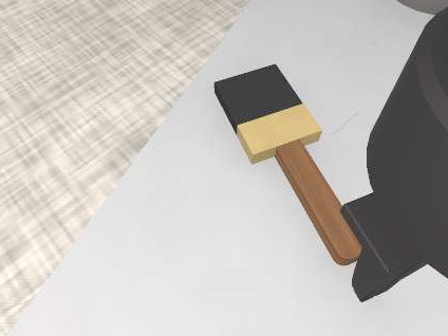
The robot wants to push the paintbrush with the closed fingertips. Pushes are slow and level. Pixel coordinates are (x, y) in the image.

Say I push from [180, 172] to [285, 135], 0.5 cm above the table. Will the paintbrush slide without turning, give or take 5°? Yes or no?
Yes
